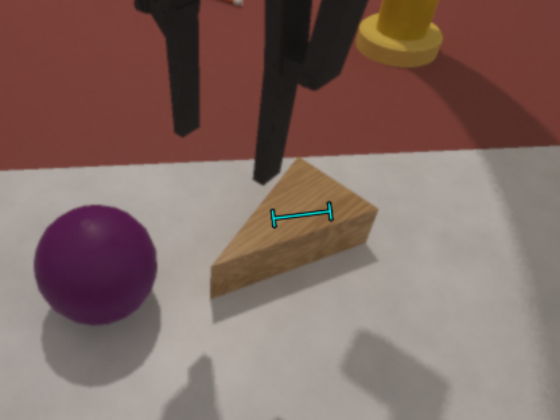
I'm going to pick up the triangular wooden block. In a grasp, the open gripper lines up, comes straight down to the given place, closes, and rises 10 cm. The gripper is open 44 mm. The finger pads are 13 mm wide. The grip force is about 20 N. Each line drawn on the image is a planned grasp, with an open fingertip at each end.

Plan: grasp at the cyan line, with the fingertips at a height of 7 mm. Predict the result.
A finger hits the triangular wooden block on the way in.
